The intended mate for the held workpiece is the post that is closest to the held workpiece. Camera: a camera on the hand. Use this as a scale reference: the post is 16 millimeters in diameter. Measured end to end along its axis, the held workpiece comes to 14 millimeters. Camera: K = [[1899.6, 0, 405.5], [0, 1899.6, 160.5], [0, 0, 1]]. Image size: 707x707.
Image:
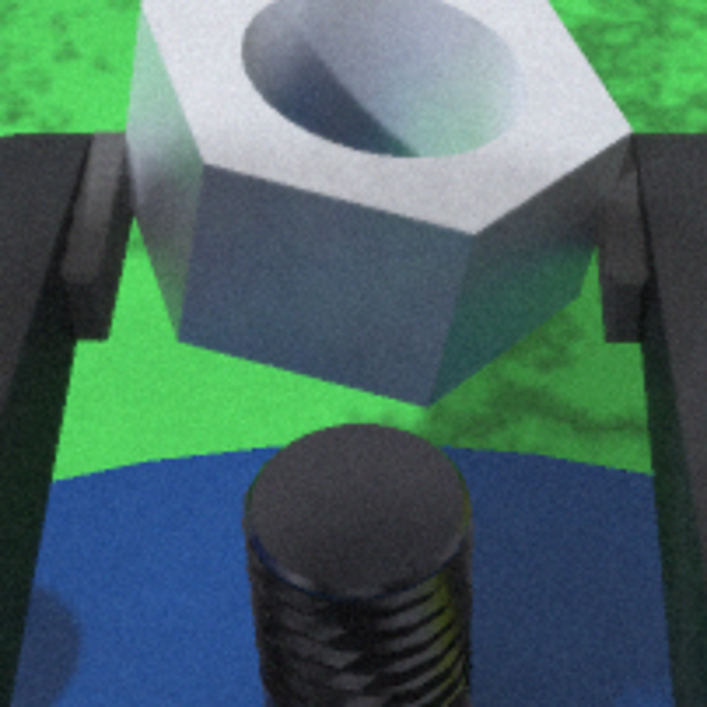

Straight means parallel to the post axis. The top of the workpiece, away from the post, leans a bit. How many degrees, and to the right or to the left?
11° to the right

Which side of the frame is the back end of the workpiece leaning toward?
Right

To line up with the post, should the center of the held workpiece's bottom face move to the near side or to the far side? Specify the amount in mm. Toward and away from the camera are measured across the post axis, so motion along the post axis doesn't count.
near side, 3 mm

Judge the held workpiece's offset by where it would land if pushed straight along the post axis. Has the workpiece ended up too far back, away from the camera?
Yes

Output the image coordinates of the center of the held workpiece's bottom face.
x=347, y=240

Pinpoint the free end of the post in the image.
x=357, y=501

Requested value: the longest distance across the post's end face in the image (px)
213 px

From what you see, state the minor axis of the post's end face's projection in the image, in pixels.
163 px

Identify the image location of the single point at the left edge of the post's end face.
x=250, y=508

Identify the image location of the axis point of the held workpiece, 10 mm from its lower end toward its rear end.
x=375, y=114

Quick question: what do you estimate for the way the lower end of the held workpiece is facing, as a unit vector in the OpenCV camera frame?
[-0.18, 0.77, 0.61]

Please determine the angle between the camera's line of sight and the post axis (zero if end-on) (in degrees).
41°

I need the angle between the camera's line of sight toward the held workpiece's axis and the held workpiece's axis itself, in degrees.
50°

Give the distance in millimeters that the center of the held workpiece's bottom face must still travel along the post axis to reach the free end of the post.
21 mm

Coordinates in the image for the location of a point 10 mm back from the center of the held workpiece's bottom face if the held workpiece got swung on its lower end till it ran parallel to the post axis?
x=341, y=113

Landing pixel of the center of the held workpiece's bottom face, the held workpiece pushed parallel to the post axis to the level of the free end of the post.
x=359, y=463

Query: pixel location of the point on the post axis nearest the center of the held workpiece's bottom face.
x=345, y=278
